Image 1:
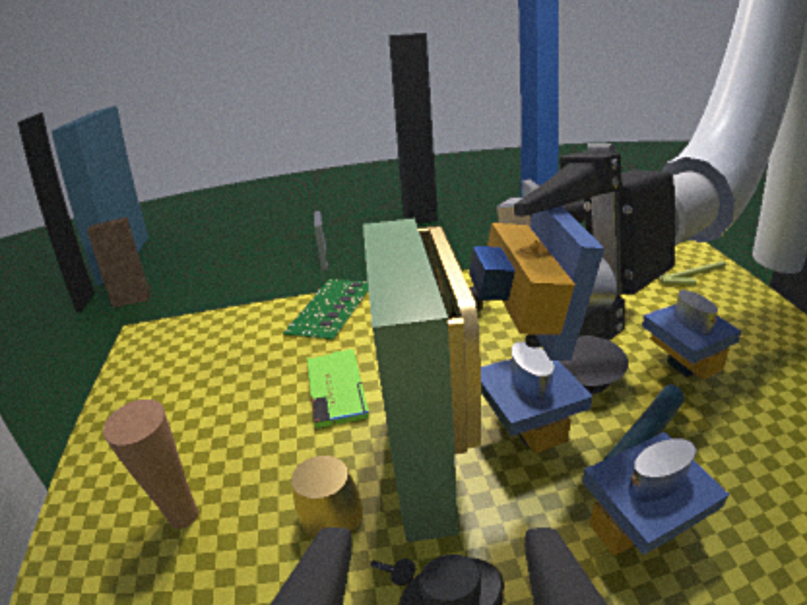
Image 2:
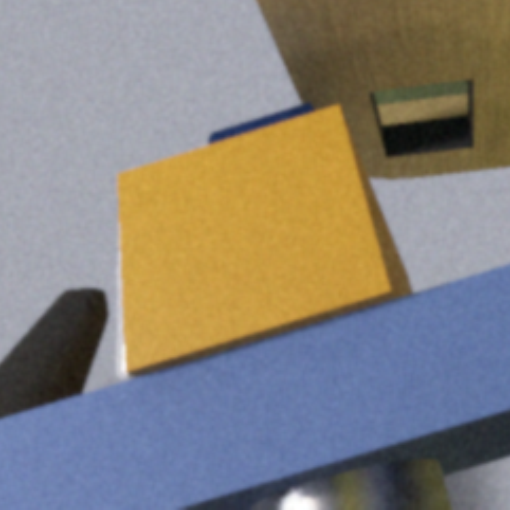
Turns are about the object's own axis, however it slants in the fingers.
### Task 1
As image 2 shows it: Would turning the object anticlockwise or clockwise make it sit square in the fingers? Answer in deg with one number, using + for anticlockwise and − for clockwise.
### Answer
-12

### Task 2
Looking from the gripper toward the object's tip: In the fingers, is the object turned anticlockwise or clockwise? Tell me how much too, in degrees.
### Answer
12° anticlockwise
